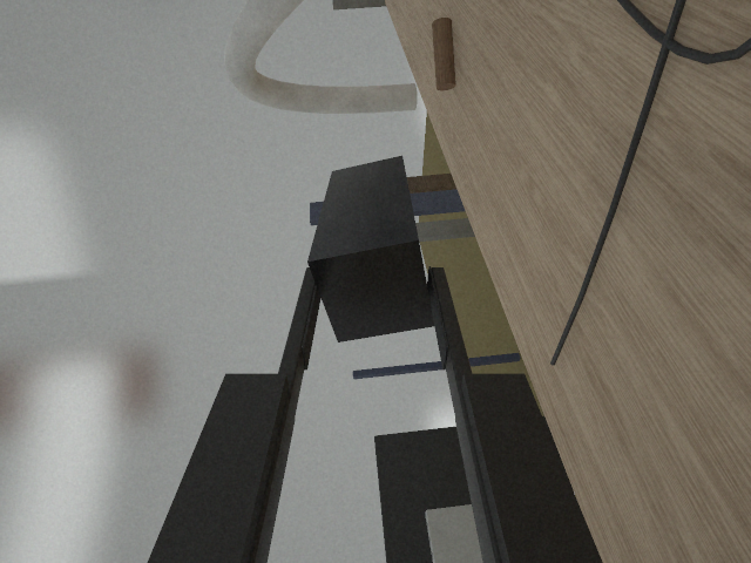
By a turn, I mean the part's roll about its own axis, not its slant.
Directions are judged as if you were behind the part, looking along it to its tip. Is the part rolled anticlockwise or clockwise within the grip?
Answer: anticlockwise
